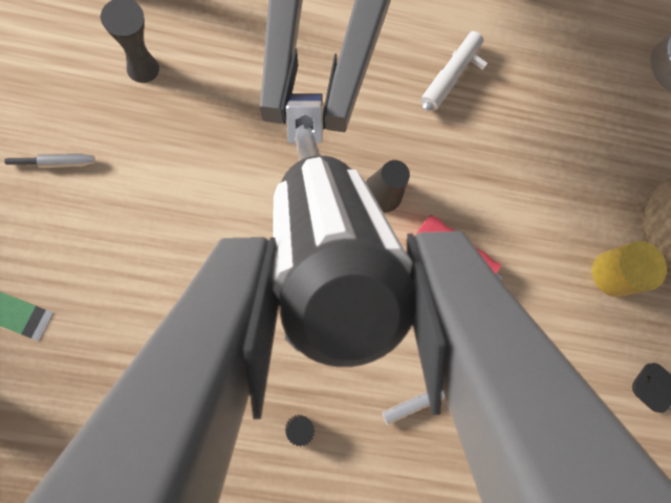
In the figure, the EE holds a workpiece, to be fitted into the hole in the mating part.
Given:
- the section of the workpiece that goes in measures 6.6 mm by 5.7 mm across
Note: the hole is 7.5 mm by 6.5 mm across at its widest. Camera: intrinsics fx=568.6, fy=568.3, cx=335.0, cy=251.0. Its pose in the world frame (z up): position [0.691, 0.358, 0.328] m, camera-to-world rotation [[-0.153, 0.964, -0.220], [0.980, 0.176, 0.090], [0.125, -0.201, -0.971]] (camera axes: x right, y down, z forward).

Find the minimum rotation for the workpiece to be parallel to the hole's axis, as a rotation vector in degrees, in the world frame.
[3, 6, -3]
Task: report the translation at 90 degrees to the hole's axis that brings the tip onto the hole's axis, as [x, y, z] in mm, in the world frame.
[-1.0, -0.2, 0.8]
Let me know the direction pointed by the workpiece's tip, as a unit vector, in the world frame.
[-0.54, -0.08, -0.84]
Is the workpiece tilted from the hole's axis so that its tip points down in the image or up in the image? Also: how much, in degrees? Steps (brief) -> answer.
Tip at (303, 133)
50 mm back along its center line: (311, 165)
If it were straight, that would be at (294, 180)
The difference has a component of 14.5 px up in the image
At about 3.5 px/mm, that's 14.5 / 3.5 = 4.1 mm
Its back end leans asin(4.1 / 50) = 5° that way, so its tip points down in the image
=> Down, 5°
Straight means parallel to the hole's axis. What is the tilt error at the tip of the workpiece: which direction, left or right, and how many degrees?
Left, 5°
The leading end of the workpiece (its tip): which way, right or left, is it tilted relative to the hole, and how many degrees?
Left, 5°
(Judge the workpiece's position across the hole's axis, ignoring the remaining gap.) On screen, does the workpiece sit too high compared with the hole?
No
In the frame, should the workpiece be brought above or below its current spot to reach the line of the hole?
Above
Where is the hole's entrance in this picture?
(304, 125)
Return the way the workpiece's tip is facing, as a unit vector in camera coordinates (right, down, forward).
[-0.10, -0.37, 0.93]
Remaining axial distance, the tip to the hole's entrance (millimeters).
Unclear when looking along the axis: roughly 0 to 12 mm. A look from the side would settle it.
